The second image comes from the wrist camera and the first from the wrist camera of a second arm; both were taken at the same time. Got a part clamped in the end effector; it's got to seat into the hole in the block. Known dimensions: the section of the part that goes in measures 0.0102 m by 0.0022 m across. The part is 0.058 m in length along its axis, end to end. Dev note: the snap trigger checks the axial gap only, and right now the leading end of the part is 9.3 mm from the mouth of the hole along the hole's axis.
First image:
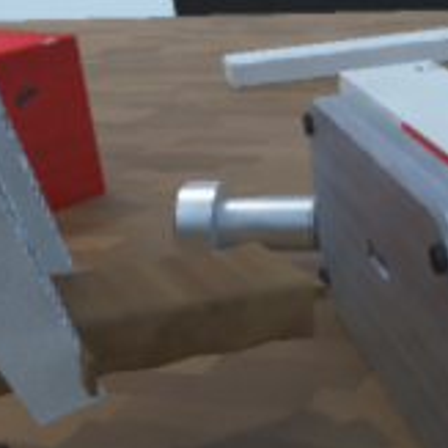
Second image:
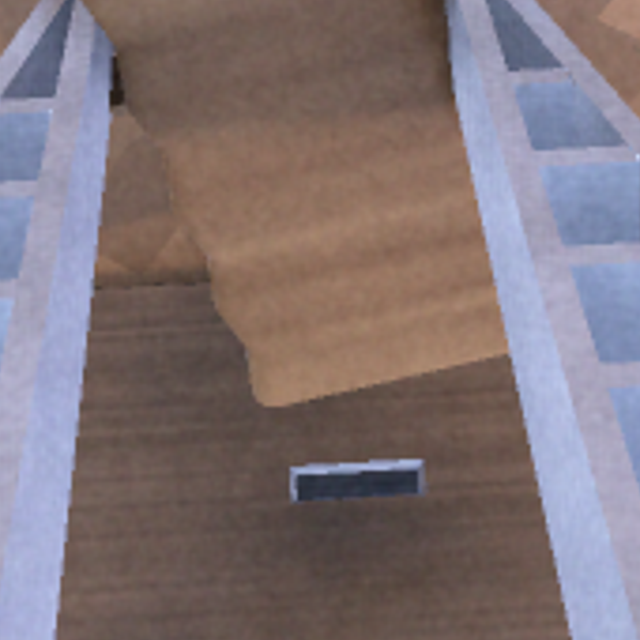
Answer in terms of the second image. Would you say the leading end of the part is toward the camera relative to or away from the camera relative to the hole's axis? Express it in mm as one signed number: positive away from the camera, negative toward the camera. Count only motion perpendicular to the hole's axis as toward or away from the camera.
4
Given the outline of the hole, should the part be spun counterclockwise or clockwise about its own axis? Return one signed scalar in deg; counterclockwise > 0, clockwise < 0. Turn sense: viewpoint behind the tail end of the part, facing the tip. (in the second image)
-2
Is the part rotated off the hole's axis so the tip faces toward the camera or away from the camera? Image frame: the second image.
away
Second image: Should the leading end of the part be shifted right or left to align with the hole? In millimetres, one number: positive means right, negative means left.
-4
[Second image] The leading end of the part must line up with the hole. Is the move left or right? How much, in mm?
4 mm left
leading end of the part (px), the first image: x=314, y=282
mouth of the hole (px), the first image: x=377, y=259
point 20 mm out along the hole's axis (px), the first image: x=247, y=281
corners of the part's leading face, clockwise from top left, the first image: x=301, y=267, x=327, y=284, x=327, y=298, x=301, y=280
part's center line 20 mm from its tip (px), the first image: x=189, y=303
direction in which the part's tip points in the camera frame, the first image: [0.89, -0.19, 0.42]
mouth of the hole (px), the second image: x=358, y=480
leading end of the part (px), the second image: x=402, y=366
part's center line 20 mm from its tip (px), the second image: x=348, y=215
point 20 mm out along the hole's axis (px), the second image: x=352, y=313
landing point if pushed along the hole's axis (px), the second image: x=403, y=440
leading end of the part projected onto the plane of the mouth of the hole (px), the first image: x=372, y=272
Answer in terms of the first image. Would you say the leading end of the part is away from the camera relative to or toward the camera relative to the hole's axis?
away
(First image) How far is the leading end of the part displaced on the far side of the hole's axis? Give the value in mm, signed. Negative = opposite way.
5
